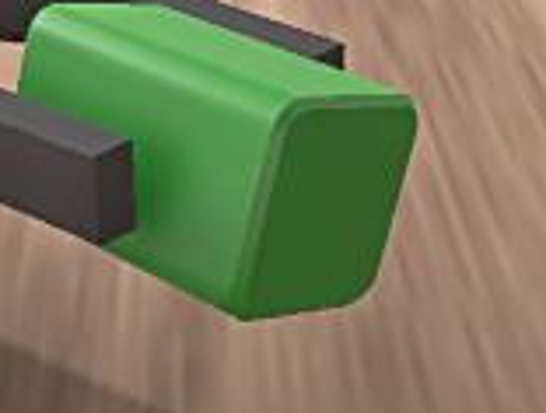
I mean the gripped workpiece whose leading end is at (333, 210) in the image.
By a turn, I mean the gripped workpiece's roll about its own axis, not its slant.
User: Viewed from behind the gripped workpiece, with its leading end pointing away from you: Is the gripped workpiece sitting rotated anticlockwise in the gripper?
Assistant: Yes
